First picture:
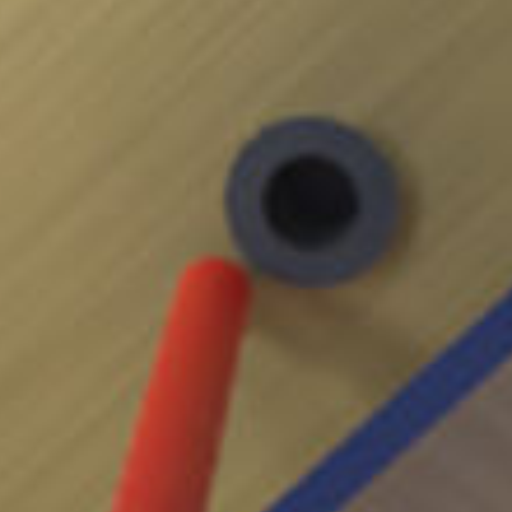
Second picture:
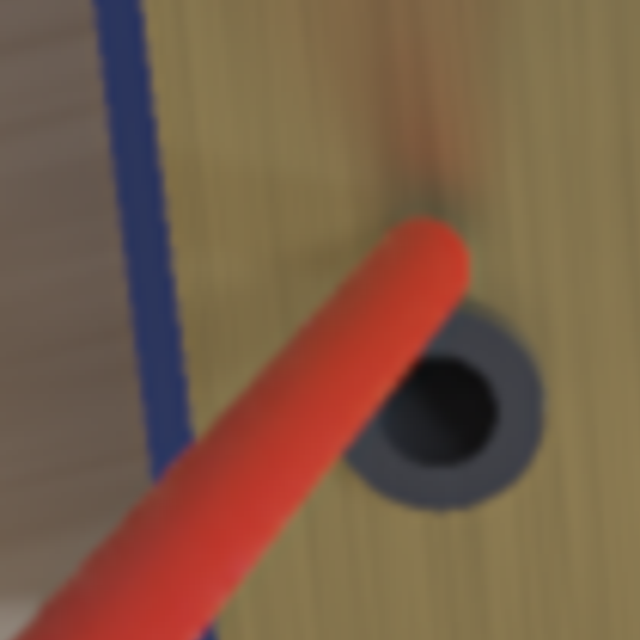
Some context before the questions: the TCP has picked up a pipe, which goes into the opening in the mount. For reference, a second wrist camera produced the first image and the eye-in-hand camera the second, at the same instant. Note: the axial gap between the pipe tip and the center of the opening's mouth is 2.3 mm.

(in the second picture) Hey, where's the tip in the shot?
(423, 266)
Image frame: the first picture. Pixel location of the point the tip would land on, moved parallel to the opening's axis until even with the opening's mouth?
(217, 288)
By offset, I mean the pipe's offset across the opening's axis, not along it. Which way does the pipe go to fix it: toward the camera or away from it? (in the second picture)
Away from the camera, 13 mm.
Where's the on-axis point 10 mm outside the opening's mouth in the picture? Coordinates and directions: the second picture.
(431, 456)
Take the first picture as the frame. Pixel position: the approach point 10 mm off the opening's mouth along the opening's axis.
(302, 218)
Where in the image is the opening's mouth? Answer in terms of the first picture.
(310, 203)
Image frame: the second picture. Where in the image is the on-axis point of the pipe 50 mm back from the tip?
(270, 446)
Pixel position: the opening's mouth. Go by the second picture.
(438, 411)
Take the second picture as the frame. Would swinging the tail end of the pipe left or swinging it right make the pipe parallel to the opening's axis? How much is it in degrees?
right, 9.4 degrees
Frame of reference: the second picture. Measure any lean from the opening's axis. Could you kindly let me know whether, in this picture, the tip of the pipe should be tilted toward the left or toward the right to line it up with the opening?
The tip should be tilted toward the left.
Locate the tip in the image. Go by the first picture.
(214, 292)
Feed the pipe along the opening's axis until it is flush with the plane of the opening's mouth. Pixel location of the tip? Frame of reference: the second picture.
(424, 257)
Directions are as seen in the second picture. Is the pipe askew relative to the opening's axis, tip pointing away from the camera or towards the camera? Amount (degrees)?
away, 3.3 degrees
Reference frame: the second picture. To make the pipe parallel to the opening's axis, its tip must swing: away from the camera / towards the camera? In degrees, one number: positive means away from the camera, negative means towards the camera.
-3.3
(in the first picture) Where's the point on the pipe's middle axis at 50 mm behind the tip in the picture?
(164, 494)
